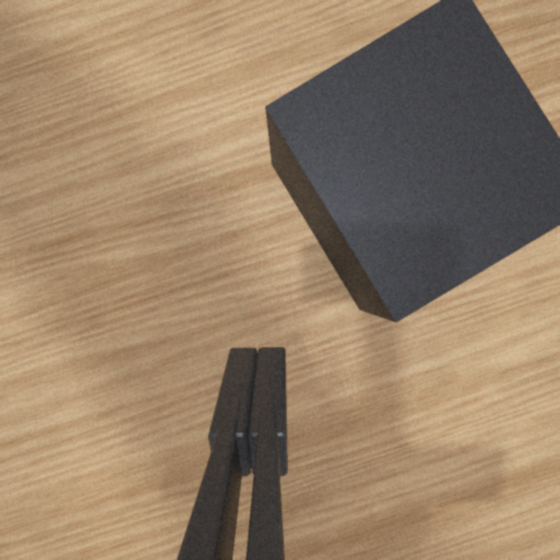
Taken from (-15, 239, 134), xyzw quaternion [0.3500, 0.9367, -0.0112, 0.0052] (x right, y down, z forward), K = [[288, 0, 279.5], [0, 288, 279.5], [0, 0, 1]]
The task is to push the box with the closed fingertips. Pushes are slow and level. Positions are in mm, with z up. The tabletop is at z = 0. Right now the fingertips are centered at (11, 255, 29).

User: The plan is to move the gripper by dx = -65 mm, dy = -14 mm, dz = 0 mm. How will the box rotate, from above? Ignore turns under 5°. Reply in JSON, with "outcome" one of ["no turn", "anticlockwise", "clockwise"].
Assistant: {"outcome": "no turn"}

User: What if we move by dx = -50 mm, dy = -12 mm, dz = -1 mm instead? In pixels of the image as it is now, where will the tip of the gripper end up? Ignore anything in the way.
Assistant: (339, 250)

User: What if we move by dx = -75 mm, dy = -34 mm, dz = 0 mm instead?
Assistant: (352, 160)

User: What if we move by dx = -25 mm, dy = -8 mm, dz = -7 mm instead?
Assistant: (295, 303)
